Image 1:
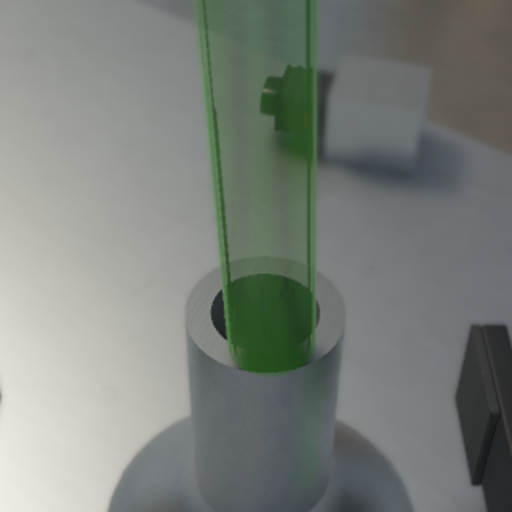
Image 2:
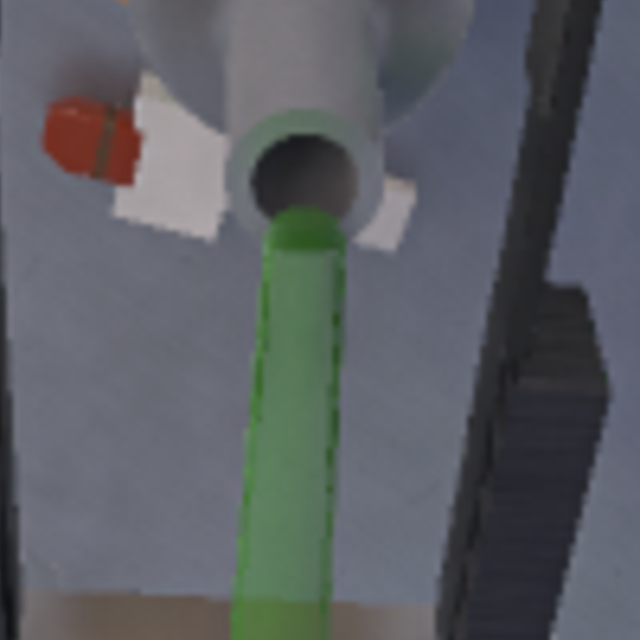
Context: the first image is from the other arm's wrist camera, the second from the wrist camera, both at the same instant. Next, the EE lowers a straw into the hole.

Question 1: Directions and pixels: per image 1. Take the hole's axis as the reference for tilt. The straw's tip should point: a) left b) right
a
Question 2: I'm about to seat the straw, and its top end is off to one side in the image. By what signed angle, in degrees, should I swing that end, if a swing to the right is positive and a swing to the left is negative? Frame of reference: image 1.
3°
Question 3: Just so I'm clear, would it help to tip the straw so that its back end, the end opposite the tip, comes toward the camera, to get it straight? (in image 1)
No
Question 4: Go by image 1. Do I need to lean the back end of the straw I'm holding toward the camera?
No.
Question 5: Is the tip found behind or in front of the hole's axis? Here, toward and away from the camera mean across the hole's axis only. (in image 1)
In front
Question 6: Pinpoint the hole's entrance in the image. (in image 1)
(265, 311)
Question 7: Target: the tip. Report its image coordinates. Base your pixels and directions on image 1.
(271, 342)
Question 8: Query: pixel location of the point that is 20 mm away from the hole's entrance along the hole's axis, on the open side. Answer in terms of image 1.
(268, 174)
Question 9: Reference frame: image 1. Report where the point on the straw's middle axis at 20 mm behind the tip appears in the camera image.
(265, 207)
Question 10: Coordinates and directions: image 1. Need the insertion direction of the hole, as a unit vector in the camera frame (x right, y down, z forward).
[-0.01, 0.64, 0.77]
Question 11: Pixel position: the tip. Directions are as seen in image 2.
(305, 243)
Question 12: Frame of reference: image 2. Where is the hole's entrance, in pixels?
(305, 183)
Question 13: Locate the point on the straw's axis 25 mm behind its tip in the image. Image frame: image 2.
(296, 381)
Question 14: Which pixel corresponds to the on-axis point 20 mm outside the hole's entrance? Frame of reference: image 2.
(307, 287)
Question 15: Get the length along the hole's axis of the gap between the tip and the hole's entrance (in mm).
1.9
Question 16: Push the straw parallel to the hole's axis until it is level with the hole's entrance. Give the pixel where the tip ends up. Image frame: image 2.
(305, 233)
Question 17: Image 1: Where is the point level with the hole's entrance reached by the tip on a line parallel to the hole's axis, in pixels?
(271, 353)
